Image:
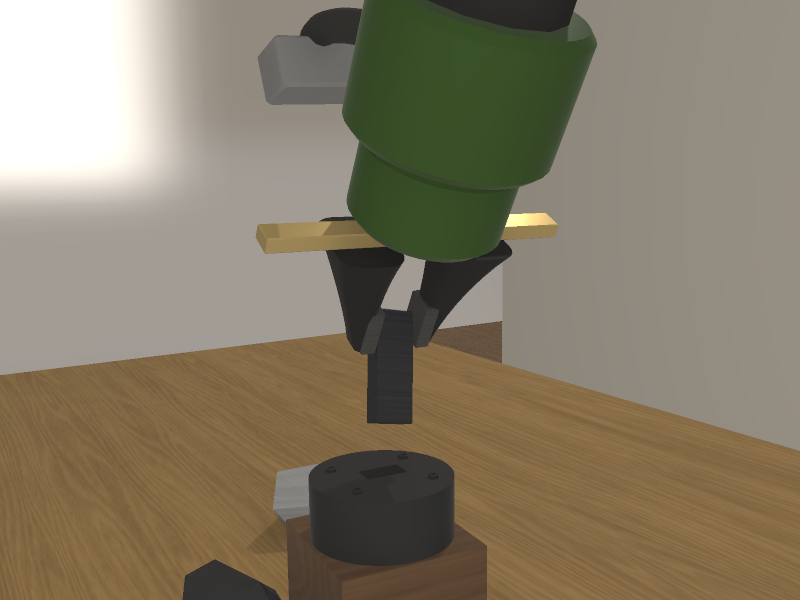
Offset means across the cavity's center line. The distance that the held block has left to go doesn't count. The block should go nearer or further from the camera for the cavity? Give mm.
Nearer, 3.9 mm.
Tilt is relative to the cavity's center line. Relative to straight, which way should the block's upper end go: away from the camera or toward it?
Its upper end should go toward the camera.
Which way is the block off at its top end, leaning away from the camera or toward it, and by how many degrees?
Away from the camera, 19°
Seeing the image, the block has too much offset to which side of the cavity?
The right
